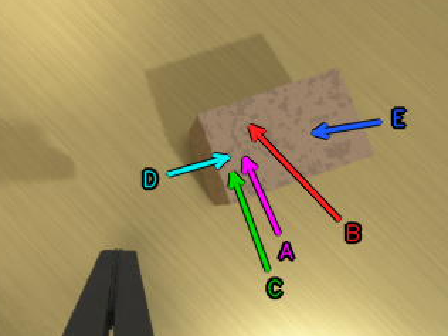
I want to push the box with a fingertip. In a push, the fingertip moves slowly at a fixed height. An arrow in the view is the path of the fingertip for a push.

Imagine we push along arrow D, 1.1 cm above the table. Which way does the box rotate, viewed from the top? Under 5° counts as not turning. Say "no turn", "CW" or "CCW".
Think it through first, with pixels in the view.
The push goes from (169, 174) to (226, 157).
In the view, it goes mostly right.
The center of mass is at (270, 142). Projected to the push's height, it's at (264, 146).
The push's line passes through the center of mass.
Pushing right, through the center of mass, slides it with almost no turn.
Answer: no turn
